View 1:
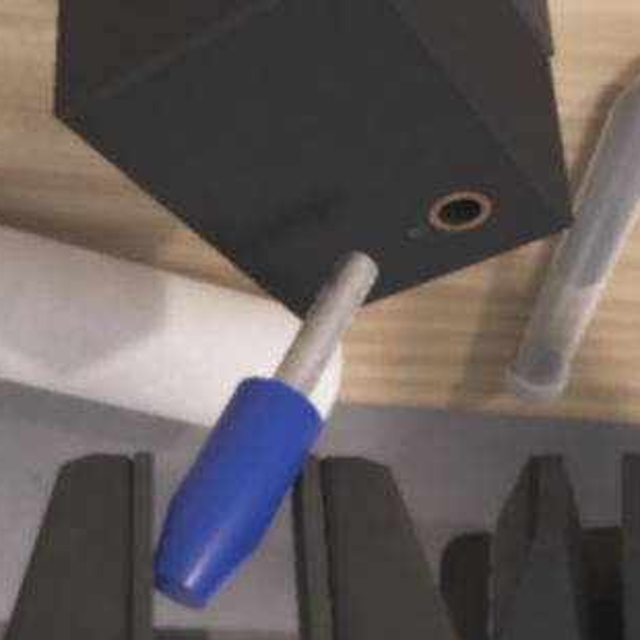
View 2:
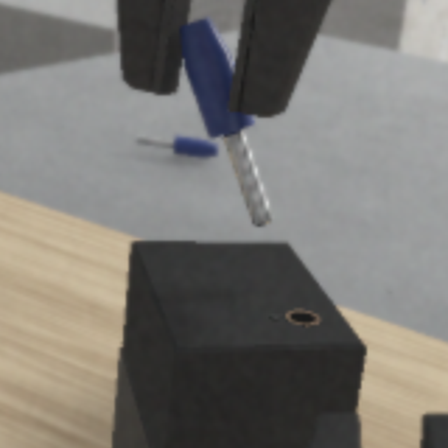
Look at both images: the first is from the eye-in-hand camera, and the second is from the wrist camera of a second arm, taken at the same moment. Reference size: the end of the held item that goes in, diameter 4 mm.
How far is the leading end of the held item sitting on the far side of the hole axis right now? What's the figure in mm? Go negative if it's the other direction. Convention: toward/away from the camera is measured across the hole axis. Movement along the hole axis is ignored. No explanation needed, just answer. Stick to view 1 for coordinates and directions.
-11

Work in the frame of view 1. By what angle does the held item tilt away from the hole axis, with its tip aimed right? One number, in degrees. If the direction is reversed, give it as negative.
27

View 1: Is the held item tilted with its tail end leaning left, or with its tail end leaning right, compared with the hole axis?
left

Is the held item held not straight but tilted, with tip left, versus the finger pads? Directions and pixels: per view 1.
no

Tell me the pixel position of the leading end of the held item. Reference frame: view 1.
(360, 261)

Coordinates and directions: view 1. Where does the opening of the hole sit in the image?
(460, 211)

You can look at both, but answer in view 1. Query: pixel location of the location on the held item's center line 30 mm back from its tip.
(220, 512)

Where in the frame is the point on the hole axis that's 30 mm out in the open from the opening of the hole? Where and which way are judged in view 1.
(487, 466)

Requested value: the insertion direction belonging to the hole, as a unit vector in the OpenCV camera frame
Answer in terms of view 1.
[0.01, -0.92, 0.38]

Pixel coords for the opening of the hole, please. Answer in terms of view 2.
(302, 317)

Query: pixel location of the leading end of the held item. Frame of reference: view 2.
(264, 224)

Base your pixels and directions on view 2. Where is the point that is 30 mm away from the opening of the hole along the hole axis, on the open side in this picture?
(325, 156)

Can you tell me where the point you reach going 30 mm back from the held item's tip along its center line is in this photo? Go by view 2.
(210, 67)

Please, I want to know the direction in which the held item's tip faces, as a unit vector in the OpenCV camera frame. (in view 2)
[0.31, 0.94, 0.16]

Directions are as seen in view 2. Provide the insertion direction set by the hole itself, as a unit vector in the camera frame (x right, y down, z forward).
[-0.13, 0.94, 0.33]

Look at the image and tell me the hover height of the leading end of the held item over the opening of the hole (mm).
12 mm

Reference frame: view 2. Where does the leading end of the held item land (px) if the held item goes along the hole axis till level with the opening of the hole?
(256, 285)

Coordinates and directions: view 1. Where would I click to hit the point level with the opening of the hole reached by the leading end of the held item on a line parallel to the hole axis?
(353, 159)

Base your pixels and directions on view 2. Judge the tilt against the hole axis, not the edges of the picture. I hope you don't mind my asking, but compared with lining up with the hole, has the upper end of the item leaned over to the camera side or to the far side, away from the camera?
Far side

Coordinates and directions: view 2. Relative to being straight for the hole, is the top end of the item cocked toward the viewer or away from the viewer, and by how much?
Away from the viewer, 10°

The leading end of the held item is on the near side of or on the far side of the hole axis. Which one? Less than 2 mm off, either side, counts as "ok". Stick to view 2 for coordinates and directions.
far side

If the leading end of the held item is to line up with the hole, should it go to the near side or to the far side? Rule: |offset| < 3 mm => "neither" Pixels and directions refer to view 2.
near side
